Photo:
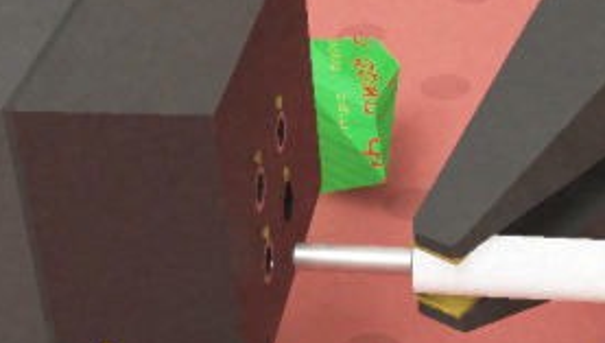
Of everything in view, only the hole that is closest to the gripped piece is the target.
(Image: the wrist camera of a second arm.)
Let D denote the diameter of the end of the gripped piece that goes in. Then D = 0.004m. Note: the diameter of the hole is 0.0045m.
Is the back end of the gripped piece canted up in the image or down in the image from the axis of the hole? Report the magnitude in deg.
Down, 1°

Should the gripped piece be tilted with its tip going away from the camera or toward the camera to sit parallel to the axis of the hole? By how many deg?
Away, 1°

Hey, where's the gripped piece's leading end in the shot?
(292, 255)

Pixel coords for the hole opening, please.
(268, 261)

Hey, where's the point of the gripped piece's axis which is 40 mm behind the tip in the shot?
(571, 269)

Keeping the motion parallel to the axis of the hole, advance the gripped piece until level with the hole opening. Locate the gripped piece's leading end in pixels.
(270, 255)

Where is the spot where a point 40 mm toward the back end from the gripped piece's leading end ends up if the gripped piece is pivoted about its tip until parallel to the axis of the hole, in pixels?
(571, 266)

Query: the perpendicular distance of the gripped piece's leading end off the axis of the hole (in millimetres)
1.5 mm
